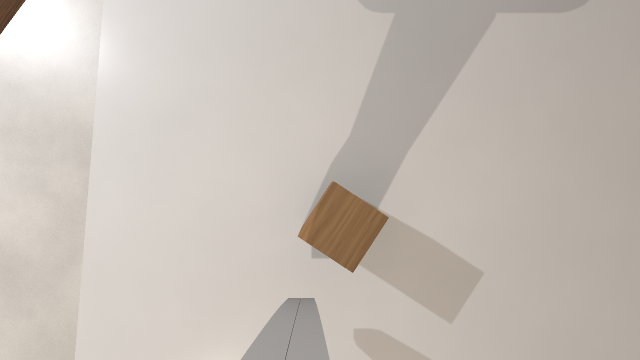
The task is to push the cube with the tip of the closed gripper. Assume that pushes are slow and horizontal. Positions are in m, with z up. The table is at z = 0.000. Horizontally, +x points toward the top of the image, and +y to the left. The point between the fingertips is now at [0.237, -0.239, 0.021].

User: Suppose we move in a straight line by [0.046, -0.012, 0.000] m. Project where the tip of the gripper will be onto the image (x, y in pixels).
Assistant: [323, 219]

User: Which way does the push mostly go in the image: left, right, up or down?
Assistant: up

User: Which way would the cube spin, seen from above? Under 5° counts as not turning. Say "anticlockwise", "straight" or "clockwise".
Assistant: clockwise

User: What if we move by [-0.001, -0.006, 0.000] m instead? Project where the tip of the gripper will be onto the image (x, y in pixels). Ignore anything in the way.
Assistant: [312, 306]

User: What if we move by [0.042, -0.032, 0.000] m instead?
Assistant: [360, 226]

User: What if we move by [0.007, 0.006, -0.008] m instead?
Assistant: [292, 286]

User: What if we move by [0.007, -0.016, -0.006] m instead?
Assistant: [330, 287]

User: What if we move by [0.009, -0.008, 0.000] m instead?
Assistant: [316, 287]

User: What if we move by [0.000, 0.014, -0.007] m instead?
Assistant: [277, 299]
